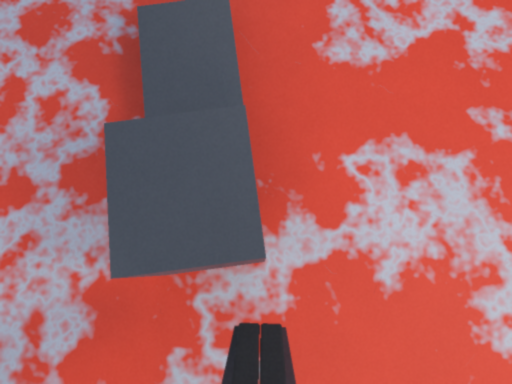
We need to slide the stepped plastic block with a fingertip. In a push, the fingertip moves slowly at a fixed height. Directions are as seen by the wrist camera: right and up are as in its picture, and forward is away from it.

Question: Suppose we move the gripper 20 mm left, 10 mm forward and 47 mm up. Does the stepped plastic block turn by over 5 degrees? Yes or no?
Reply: No

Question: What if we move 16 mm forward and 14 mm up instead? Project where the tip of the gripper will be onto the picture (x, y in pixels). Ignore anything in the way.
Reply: (259, 290)

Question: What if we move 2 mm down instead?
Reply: (259, 349)

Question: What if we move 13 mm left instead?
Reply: (221, 344)

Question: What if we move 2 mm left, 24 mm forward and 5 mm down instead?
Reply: (254, 330)

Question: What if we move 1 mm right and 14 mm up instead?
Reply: (262, 304)
